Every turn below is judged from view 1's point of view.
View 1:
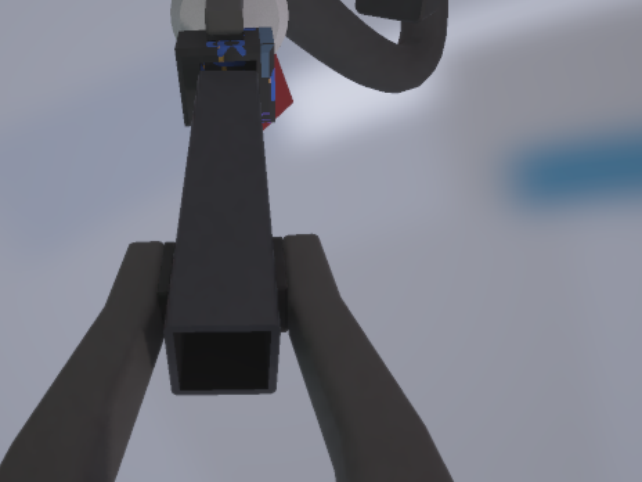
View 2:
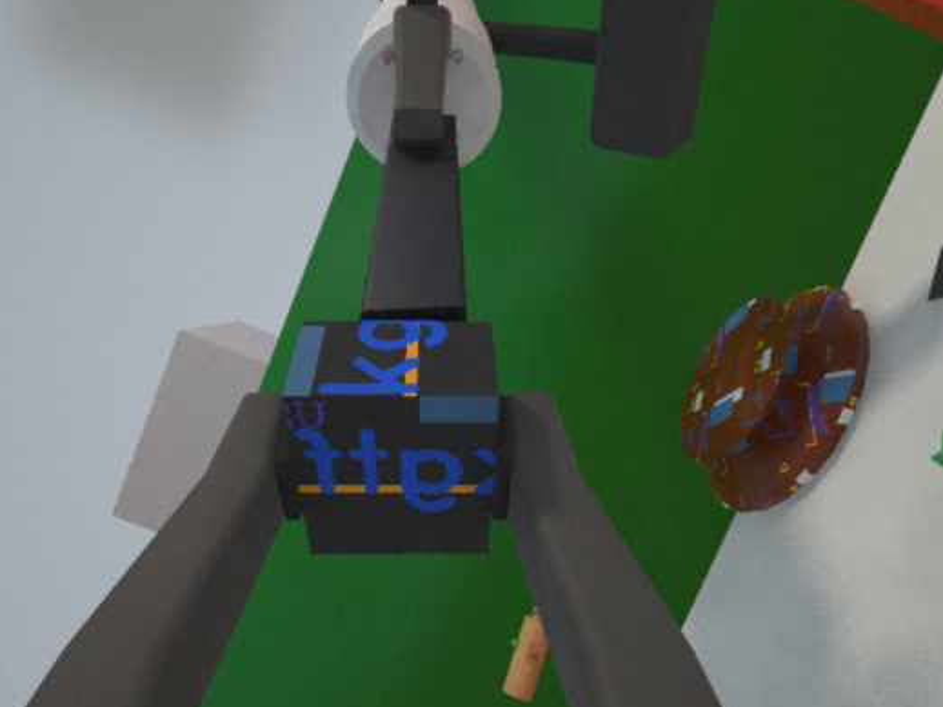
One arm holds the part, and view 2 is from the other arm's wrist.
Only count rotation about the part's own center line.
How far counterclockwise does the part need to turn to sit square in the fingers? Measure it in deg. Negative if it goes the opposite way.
+3
